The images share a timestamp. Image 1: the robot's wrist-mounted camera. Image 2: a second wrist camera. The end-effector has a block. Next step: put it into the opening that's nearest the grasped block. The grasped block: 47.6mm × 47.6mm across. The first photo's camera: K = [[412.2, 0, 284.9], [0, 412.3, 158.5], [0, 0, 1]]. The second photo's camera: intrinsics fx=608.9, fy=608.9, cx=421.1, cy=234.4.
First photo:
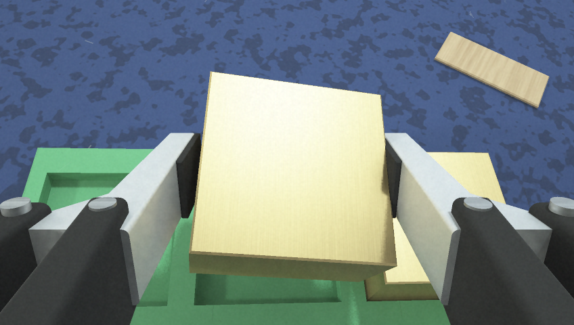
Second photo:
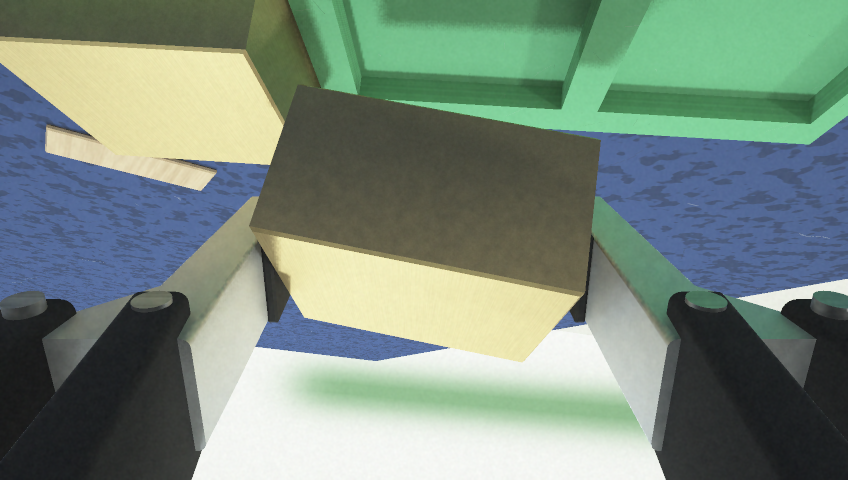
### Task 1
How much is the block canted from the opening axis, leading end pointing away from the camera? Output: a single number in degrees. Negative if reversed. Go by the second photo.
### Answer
6
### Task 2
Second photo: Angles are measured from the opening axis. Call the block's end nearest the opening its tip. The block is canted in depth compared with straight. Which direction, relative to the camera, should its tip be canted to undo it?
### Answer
Toward the camera
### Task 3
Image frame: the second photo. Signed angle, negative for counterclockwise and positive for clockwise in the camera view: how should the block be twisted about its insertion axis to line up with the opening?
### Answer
-3°
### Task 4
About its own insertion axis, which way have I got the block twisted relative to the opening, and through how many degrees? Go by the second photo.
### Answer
Clockwise, through 3 degrees.
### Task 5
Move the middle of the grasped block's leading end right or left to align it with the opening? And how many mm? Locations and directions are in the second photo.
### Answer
right, 1.9 mm
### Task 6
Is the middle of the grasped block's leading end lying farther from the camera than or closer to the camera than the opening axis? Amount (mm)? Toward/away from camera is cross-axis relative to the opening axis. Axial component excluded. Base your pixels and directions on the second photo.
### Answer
0.0 mm
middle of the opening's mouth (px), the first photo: (267,233)
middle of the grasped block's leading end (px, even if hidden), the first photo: (279,196)
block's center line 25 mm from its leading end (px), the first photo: (298,163)
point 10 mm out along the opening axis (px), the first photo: (269,222)
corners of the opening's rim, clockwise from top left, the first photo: (203,173), (328,174), (342,302), (193,305)
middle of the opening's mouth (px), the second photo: (461,44)
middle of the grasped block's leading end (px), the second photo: (440,181)
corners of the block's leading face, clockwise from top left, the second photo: (302,84), (596,138), (537,249), (335,209)
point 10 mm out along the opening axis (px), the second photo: (457,87)
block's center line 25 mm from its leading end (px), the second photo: (413,305)
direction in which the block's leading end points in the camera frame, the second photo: [0.20, -0.90, 0.38]
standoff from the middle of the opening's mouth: 30.3 mm
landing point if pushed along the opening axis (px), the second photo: (451,43)
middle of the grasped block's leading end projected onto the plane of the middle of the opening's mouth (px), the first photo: (273,233)
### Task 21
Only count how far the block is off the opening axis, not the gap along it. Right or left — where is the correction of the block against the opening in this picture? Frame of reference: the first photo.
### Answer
Left
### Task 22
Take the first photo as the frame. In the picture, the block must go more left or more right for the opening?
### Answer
More left
